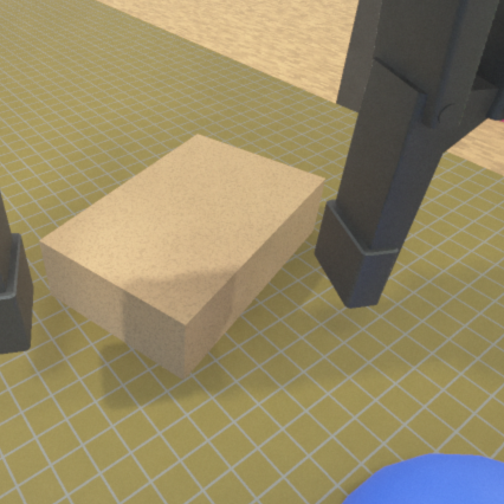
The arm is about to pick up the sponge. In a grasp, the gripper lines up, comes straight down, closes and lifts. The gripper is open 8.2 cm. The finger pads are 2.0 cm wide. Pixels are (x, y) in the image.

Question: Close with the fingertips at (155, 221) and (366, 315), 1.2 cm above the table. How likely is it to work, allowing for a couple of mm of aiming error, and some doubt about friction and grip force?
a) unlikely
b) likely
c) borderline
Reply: a
